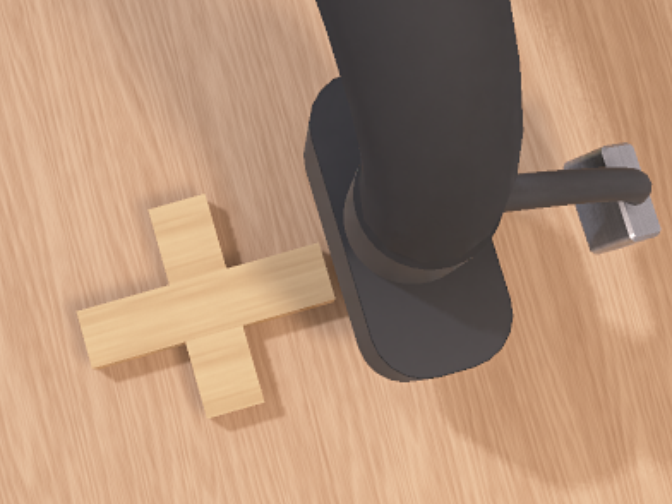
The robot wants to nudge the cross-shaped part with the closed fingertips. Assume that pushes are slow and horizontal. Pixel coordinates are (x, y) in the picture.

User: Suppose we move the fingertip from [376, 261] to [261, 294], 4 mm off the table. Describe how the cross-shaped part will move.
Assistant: It slides along with almost no turn.
